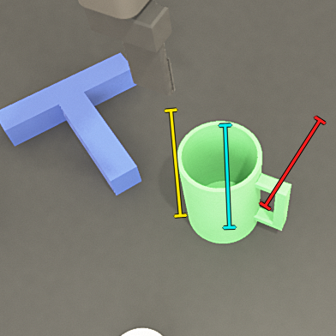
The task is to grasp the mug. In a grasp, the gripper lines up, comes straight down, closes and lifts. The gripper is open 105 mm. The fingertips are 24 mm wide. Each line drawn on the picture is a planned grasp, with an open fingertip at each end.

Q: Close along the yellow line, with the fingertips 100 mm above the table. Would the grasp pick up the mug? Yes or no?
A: No
